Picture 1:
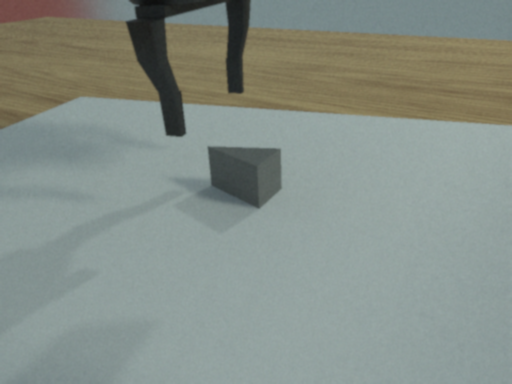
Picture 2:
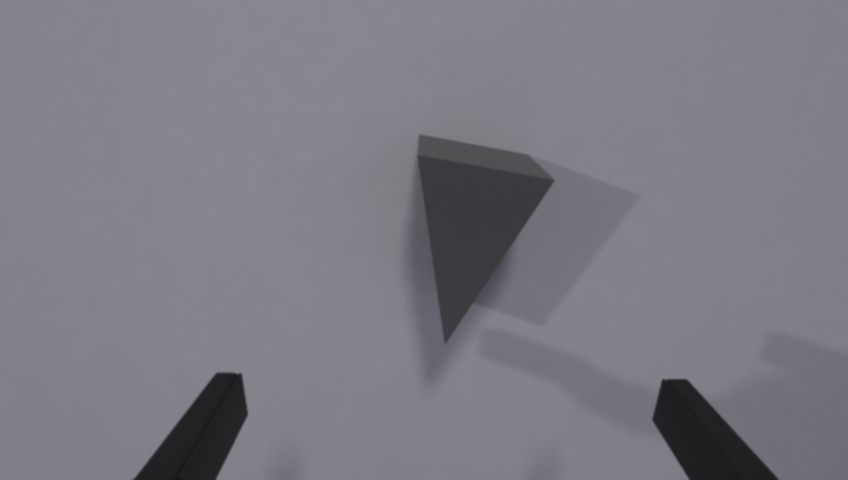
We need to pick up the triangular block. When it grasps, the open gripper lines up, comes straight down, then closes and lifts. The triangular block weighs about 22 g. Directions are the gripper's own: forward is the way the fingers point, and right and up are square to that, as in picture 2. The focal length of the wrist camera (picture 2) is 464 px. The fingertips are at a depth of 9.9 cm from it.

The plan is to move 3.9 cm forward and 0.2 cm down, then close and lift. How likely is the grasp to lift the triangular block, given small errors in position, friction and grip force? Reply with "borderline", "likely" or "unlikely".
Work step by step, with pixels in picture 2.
Open fingertips: (293, 310) and (592, 314)
Their height above the table: 1.7 cm
Way in: clear.
The fingers overlap it by 1.3 cm from their tips.
Width at the pads: 0.4 cm
Once gripped, the pads press on it about 20° from head-on.
Weight: about 22 g
Center of mass: (466, 213), 2.9 cm horizontally from the middle of where it's gripped
The pads can hold that.
Answer: likely

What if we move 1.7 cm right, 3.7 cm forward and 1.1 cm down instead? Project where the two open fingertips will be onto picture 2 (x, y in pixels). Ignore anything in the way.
(352, 339) and (647, 343)
